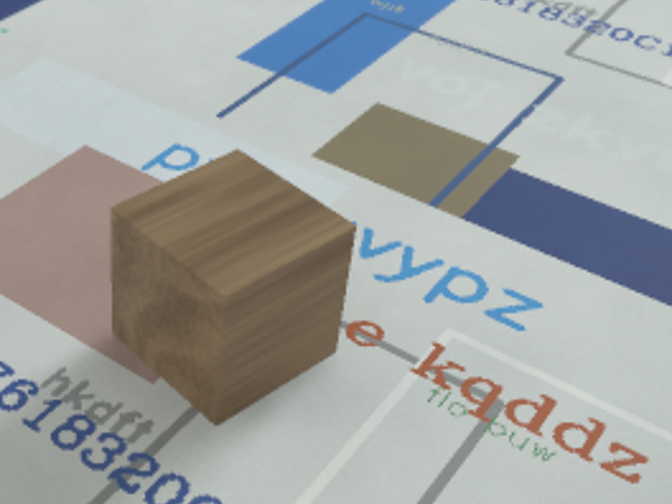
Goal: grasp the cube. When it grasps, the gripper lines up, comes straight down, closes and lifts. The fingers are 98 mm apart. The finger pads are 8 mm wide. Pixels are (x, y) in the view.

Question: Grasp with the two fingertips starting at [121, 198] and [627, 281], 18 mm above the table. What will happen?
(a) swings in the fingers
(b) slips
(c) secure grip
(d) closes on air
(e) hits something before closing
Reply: b
